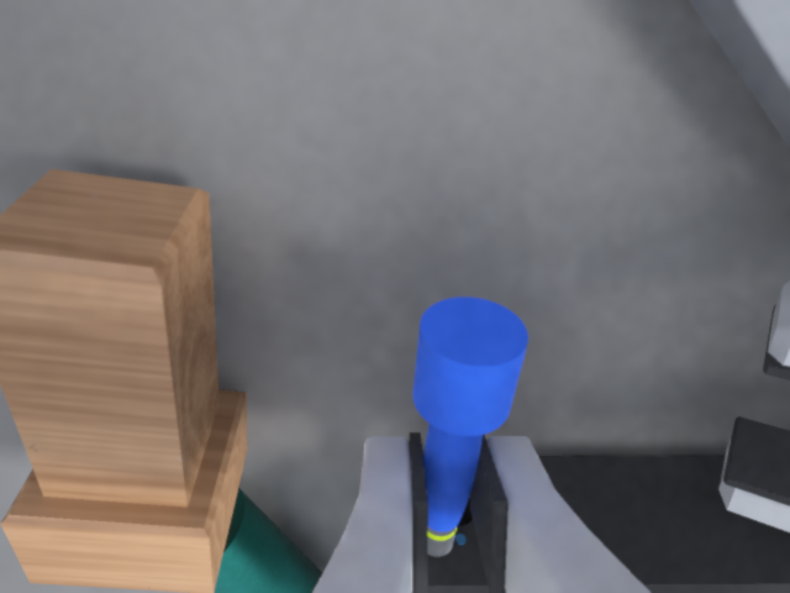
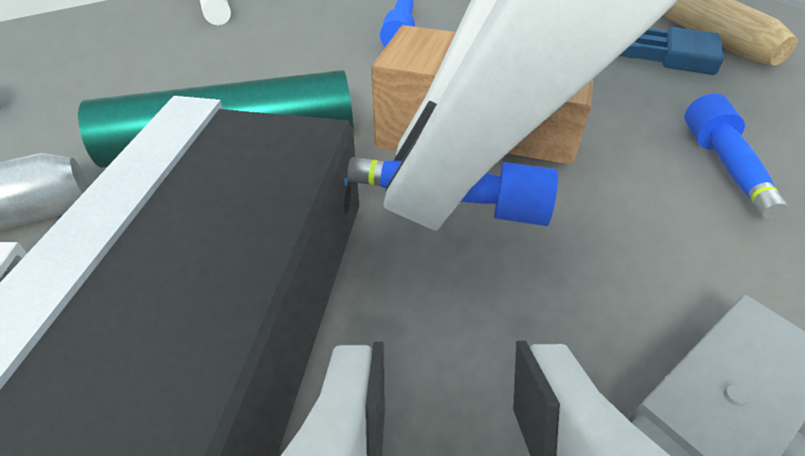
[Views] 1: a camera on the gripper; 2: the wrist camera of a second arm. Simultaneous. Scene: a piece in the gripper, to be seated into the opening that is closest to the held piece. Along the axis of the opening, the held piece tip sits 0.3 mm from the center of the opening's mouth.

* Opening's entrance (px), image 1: (457, 508)
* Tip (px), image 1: (435, 540)
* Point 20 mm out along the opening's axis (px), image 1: (466, 446)
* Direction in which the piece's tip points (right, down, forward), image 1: [-0.05, 0.80, 0.60]
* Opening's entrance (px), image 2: (347, 200)
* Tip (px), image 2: (350, 169)
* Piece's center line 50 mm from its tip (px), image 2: (540, 196)
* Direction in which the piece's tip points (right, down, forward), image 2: [-0.98, -0.15, 0.13]
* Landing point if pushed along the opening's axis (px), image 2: (349, 169)
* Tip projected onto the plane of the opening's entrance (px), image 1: (435, 541)
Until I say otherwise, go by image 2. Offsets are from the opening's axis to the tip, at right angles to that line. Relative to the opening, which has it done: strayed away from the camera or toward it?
toward
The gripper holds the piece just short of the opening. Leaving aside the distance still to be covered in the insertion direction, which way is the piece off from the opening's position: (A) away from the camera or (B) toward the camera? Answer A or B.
B
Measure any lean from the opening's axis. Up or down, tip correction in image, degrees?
Down 2°
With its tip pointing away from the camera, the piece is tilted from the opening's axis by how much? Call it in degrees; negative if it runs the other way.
1
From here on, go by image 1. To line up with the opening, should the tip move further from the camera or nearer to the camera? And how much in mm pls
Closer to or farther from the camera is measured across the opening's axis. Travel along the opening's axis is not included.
Further, 7.7 mm
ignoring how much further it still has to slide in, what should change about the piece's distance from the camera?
make it farther
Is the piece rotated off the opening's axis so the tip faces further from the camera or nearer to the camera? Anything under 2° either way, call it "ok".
ok
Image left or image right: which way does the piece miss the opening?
Image left
